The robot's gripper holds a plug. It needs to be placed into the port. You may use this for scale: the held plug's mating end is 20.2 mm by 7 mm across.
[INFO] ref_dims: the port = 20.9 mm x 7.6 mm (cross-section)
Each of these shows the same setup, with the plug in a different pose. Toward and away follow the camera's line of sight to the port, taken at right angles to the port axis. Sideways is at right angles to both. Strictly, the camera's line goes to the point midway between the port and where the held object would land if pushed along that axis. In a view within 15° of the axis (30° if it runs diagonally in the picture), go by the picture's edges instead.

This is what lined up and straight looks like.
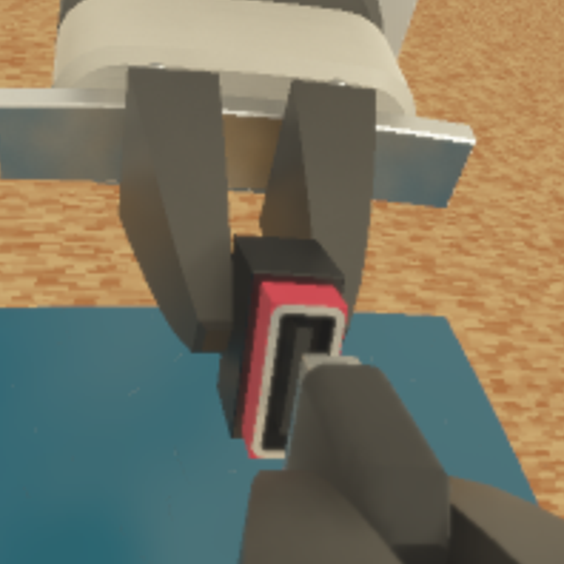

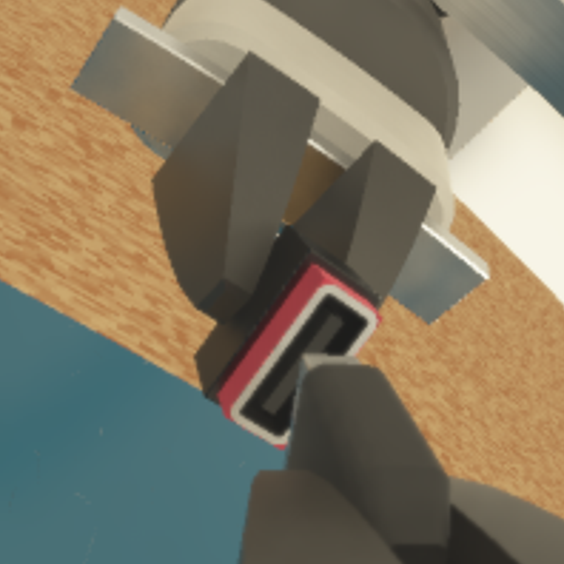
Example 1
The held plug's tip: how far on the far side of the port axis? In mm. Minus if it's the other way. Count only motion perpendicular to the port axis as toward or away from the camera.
+2.1

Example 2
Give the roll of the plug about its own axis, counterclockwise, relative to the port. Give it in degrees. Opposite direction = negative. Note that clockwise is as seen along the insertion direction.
+29.3

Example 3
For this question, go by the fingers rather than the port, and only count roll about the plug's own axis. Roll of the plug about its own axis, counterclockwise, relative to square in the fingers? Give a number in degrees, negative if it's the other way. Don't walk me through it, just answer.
0.0

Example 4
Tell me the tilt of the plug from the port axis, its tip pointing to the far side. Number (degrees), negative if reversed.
-4.4

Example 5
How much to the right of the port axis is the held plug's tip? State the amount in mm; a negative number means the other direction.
-2.2
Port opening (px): x=303, y=367
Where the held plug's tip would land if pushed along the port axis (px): x=296, y=387

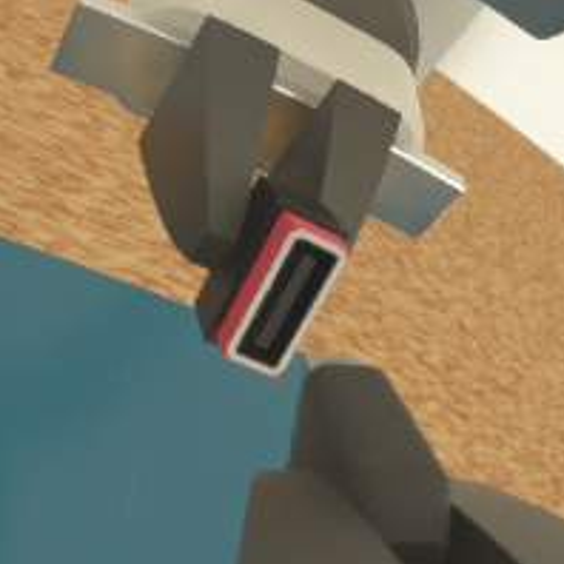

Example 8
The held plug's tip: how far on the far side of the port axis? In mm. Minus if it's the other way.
+3.1

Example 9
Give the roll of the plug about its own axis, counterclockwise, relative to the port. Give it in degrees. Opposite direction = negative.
+21.1

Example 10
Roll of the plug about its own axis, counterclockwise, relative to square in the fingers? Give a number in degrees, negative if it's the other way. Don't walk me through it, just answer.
0.0

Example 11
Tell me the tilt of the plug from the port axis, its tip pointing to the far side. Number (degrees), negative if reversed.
+0.8

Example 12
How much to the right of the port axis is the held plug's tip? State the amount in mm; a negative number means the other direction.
-3.5

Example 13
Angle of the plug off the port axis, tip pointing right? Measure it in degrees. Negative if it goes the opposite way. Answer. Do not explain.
+0.6
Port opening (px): x=286, y=304
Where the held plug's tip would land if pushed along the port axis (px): x=274, y=331

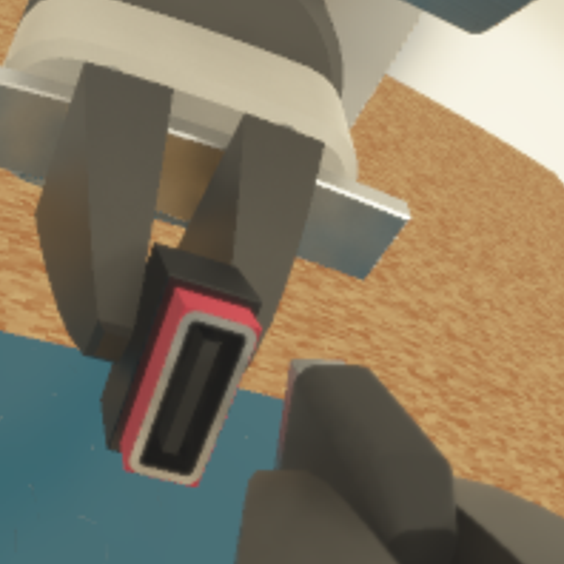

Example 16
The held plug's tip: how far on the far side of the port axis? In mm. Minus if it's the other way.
+7.5

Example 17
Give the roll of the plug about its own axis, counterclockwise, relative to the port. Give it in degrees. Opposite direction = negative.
+15.4

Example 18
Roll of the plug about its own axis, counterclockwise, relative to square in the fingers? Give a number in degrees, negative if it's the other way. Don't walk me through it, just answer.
+0.1

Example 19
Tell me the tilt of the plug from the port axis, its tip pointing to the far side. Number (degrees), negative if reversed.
-0.6

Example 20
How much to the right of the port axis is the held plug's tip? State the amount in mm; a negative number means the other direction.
+11.1

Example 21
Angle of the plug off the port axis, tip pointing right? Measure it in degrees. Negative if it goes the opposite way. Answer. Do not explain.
-0.7
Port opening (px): x=191, y=401
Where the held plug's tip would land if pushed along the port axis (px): x=291, y=411

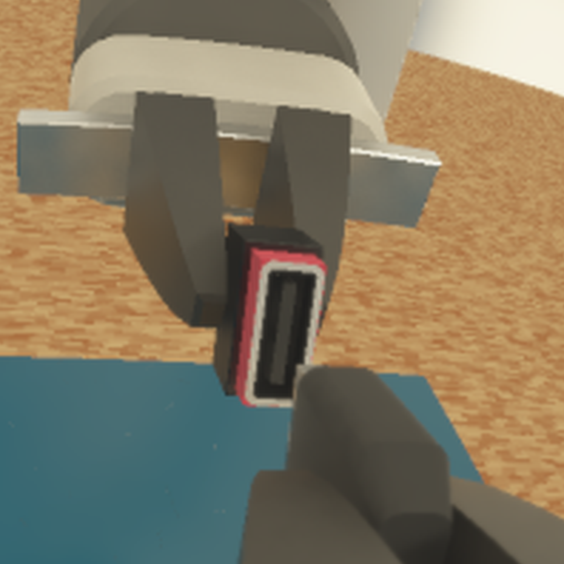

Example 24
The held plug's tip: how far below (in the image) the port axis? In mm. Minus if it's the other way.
+4.6

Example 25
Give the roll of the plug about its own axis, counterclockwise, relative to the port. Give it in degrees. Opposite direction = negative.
+1.6

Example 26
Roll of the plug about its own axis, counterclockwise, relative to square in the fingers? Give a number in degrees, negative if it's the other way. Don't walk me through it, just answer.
0.0

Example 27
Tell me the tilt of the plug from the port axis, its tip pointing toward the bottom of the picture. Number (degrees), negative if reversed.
0.0

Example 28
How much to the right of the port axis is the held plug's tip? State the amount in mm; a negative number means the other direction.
-2.3

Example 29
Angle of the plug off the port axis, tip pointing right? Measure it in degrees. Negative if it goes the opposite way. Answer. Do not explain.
0.0
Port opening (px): x=284, y=336
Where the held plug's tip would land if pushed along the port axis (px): x=268, y=364

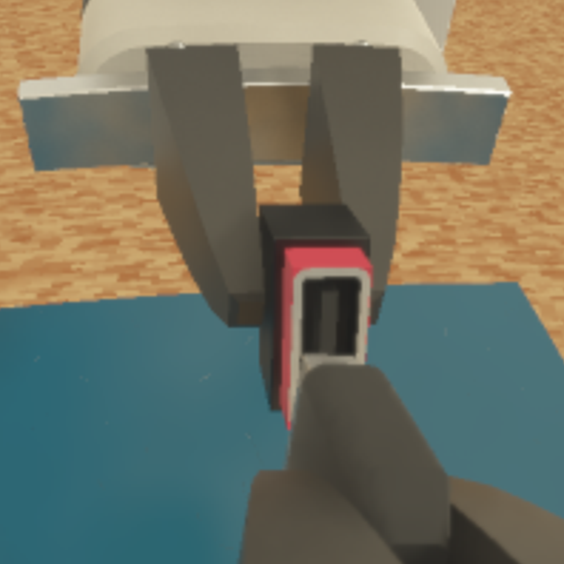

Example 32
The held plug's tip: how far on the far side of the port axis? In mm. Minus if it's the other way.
+4.0

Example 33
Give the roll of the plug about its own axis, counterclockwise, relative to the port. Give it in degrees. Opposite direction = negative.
-6.5

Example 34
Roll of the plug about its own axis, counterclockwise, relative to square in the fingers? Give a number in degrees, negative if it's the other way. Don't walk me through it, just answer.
0.0

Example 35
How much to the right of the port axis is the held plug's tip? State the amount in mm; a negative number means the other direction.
-4.7

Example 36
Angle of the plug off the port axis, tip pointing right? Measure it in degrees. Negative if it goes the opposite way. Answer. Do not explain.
-3.8
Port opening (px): x=328, y=351
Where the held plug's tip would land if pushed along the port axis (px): x=304, y=388

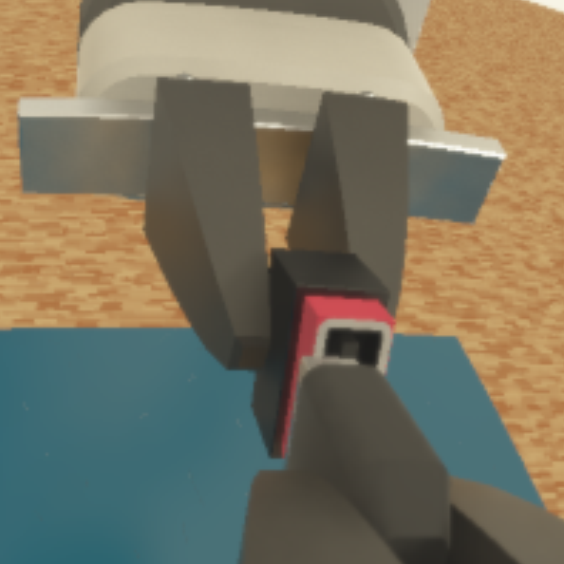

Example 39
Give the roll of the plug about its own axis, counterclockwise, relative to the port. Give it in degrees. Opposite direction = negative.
0.0

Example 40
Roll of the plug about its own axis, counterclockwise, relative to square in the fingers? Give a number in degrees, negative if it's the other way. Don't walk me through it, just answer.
0.0

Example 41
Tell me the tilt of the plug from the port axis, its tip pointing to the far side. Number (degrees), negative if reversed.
0.0

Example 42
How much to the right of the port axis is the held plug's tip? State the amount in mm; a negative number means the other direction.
-4.7

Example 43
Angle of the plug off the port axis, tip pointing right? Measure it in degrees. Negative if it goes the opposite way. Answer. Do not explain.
0.0
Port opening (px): x=342, y=403
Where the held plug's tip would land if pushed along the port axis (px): x=305, y=409

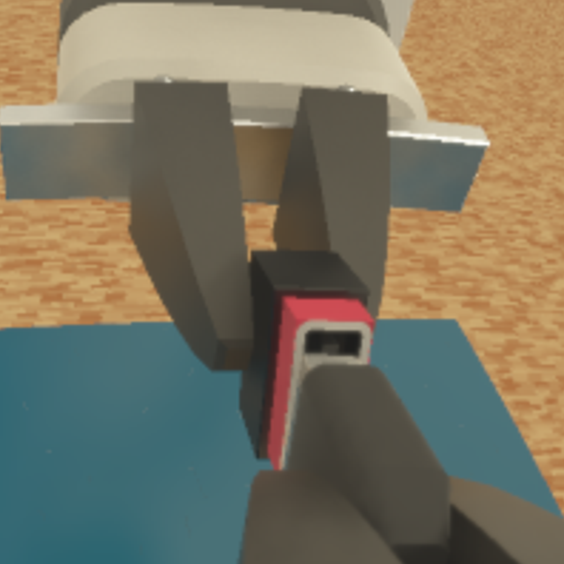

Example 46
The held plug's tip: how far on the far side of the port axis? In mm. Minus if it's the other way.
-1.5

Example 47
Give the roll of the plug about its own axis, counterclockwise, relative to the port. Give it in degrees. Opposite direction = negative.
-2.1

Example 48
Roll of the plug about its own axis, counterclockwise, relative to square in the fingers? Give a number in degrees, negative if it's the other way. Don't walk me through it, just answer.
0.0

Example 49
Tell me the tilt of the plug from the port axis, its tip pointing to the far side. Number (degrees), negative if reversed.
-0.6

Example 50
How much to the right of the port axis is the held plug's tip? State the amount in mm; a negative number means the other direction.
-2.4

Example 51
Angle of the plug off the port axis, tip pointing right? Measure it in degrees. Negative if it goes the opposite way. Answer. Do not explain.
+1.0
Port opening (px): x=324, y=403
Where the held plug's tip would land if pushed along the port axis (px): x=304, y=402
